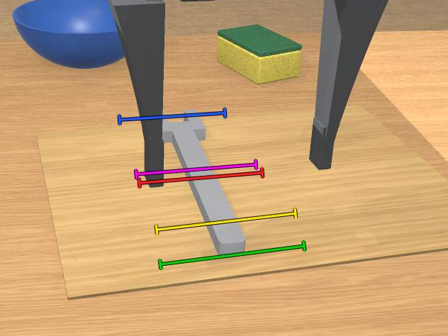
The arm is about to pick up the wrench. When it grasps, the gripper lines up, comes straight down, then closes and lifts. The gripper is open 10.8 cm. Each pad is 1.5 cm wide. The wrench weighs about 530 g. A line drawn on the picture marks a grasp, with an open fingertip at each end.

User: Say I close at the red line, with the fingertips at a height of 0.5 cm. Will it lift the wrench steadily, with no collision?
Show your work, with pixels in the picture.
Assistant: Open fingertips: (139, 183) and (262, 172)
Way in: clear.
The fingers overlap it by 0.6 cm from their tips.
Width at the pads: 2.0 cm
Once gripped, the pads press on it head-on.
Weight: about 530 g
Center of mass: (196, 166), 2.0 cm horizontally from the middle of where it's gripped
The pads can hold that.
Answer: Yes.
